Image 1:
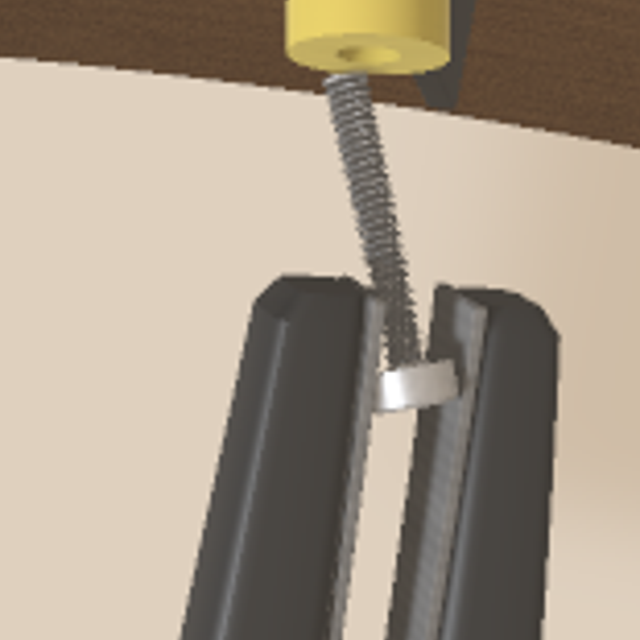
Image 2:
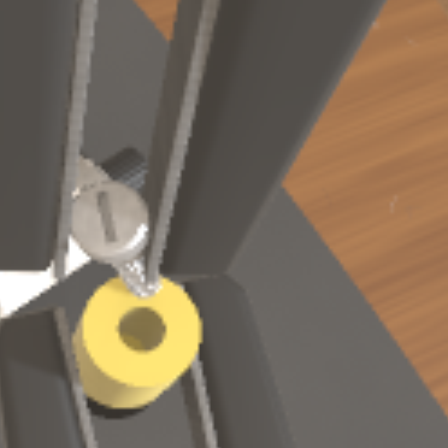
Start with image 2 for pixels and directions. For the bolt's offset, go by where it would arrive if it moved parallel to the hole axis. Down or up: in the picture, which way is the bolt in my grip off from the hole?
up

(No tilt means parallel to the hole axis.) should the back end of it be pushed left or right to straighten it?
right

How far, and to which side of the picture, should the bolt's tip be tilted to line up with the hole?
14° to the left
